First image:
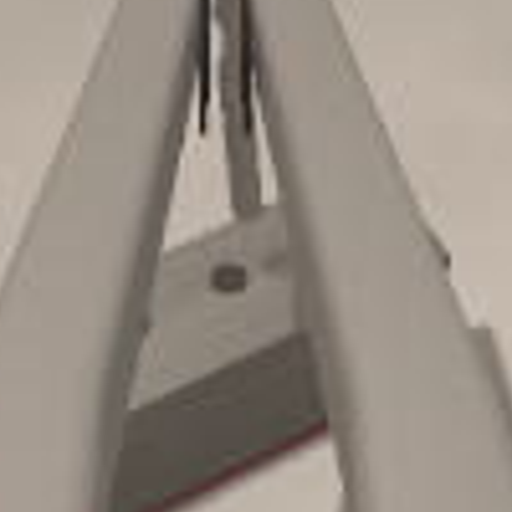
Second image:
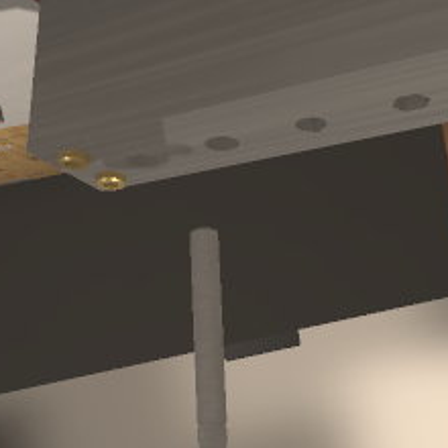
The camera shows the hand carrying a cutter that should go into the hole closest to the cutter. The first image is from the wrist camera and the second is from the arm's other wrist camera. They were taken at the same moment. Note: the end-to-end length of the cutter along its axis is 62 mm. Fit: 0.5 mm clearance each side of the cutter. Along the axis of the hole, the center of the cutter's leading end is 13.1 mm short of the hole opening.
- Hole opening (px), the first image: [228, 279]
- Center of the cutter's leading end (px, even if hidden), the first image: [247, 210]
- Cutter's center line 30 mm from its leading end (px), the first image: [233, 63]
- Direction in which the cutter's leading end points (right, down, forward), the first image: [0.07, 0.66, 0.74]
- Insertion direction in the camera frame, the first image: [0.02, 0.66, 0.75]
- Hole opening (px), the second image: [221, 143]
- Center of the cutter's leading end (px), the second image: [203, 230]
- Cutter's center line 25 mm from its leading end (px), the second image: [211, 403]
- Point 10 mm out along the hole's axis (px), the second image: [221, 206]
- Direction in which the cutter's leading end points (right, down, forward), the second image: [-0.04, -0.95, 0.32]
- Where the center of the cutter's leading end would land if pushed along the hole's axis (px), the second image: [205, 148]
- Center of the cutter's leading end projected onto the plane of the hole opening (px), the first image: [247, 266]
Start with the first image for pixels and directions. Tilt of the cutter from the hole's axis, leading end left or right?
Right
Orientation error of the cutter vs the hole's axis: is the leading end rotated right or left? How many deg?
Right, 3°
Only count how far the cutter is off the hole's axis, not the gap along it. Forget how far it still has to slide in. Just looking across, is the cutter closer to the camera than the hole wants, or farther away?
farther away
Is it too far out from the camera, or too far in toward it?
Too far out from the camera, 2 mm.
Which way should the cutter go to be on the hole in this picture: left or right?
left
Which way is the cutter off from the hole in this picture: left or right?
right
